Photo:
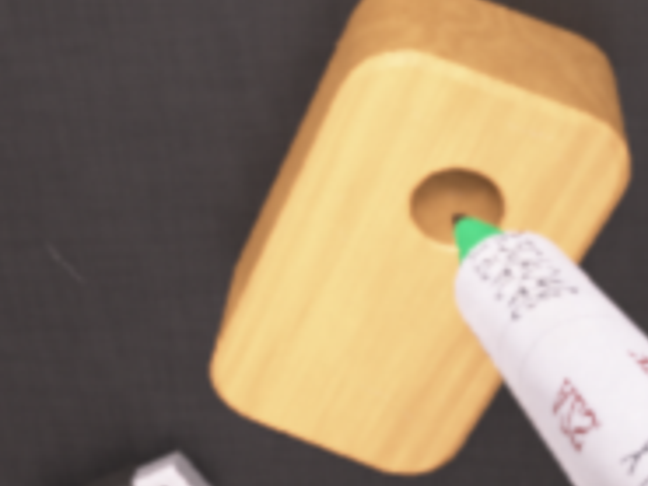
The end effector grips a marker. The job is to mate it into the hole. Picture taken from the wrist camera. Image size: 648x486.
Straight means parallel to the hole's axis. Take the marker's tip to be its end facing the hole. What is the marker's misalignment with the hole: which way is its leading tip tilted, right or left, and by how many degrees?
Left, 13 degrees
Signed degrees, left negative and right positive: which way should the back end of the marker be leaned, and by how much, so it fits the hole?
-13°
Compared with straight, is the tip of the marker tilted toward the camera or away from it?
The tip is tilted 15° away from the camera.
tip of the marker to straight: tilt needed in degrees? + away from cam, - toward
-15°
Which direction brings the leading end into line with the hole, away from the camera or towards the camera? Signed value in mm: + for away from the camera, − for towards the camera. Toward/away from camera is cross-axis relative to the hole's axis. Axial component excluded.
10.0
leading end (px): [457, 217]
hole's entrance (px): [456, 209]
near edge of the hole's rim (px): [457, 170]
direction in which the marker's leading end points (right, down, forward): [0.03, -0.26, 0.97]
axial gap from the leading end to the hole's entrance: 18.1 mm
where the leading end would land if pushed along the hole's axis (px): [458, 156]
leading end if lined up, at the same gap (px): [455, 272]
